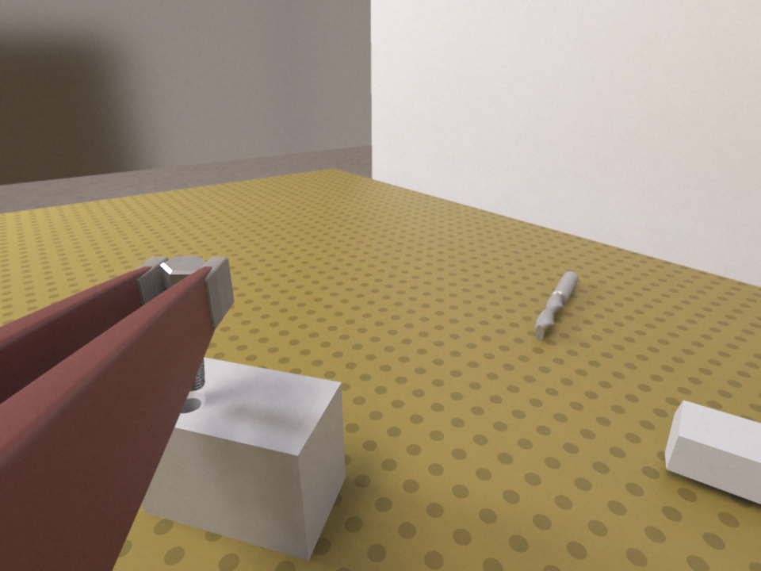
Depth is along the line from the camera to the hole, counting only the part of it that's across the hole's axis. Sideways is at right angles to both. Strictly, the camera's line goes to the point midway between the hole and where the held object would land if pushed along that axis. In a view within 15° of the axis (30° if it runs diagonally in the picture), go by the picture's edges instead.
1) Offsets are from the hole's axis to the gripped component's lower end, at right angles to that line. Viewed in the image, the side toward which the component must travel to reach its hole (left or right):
Left
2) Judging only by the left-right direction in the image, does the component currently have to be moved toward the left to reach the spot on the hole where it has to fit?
Yes
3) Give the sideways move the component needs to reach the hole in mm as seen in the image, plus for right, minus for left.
-2.8 mm
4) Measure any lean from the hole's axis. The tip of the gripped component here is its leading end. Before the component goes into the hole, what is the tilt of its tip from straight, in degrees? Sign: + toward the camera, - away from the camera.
-3.9°
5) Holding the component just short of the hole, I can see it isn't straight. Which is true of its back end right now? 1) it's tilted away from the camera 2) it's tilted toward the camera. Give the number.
2
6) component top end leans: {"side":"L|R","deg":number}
{"side":"R","deg":6.4}
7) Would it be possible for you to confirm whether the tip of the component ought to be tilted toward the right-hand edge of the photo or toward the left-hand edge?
It ought to be tilted toward the right-hand edge.
